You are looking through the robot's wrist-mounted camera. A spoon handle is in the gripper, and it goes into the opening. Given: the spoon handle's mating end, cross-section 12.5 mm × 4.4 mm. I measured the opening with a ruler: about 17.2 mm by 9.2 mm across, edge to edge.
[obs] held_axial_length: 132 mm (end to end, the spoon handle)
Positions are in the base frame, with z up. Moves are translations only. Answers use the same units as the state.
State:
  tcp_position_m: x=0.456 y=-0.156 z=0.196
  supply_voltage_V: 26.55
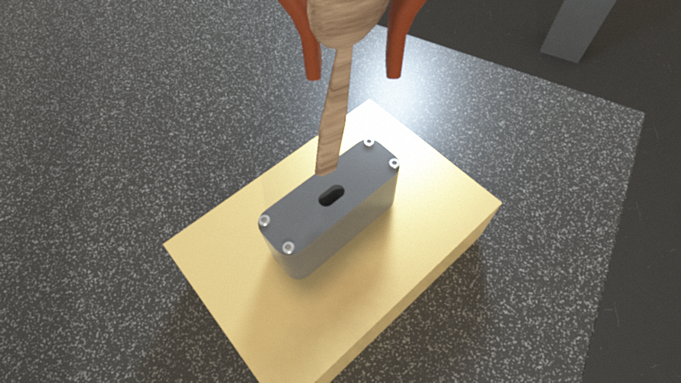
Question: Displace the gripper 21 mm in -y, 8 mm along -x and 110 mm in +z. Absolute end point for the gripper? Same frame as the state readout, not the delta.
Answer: x=0.448 y=-0.177 z=0.306
